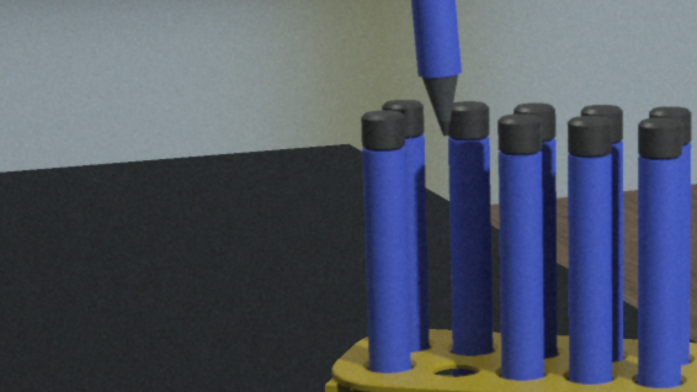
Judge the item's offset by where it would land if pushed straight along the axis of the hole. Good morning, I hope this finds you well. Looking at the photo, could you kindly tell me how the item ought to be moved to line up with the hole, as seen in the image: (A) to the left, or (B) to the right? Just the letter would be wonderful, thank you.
B
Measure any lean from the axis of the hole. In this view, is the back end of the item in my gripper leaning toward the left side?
Yes
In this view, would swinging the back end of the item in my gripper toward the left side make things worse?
Yes
